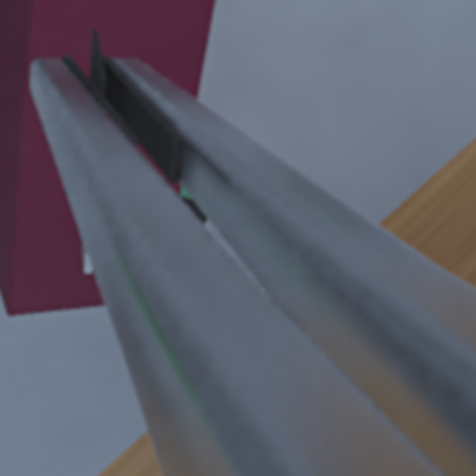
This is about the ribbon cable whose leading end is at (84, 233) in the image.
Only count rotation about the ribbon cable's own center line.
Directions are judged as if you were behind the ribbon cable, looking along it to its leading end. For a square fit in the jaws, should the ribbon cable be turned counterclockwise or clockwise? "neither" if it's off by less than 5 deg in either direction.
counterclockwise
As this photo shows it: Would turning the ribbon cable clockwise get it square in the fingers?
no
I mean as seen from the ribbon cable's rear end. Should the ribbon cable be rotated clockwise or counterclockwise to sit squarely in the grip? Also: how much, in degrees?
16 deg counterclockwise
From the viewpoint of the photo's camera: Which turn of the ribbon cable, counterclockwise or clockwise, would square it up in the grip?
counterclockwise
